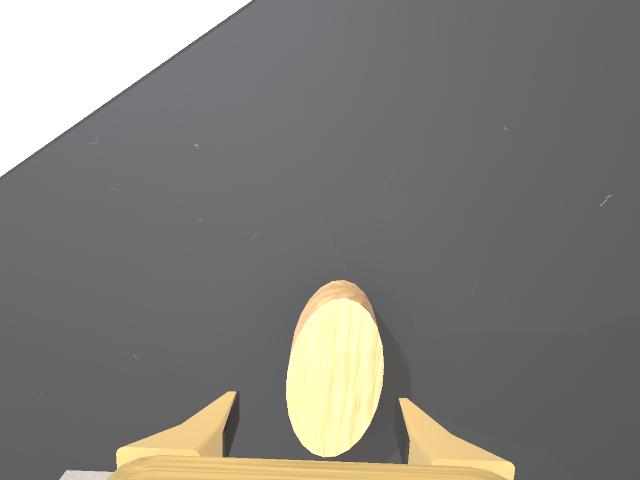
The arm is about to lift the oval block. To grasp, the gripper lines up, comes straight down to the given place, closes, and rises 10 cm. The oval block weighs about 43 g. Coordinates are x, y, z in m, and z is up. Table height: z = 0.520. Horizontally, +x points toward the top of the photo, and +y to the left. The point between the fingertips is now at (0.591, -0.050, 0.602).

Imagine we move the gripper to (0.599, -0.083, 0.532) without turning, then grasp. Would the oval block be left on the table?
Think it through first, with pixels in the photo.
Open fingertips: (334, 308) and (445, 312)
Their height above the table: 0.012 m
Way in: a finger hits the oval block at (335, 309).
Answer: Yes.
